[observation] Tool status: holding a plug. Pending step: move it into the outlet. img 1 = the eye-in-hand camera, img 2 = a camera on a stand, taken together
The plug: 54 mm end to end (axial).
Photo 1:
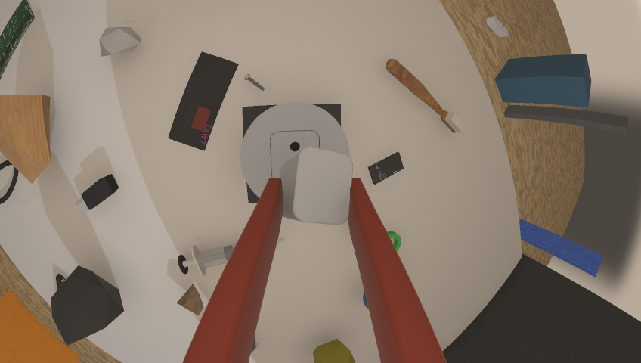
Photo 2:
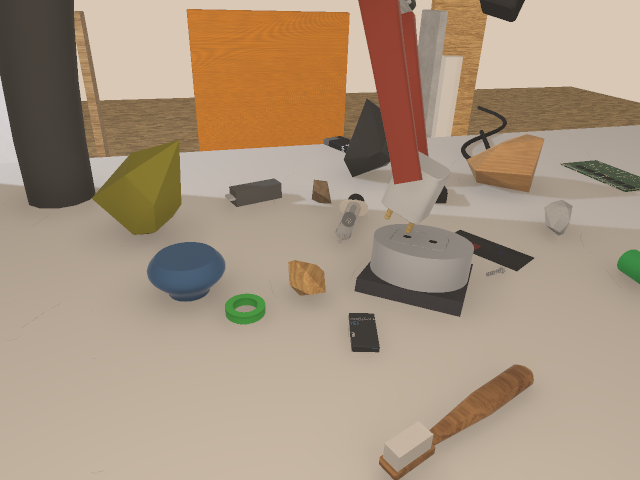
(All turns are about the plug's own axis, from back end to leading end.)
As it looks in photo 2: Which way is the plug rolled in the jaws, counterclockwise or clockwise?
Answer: clockwise
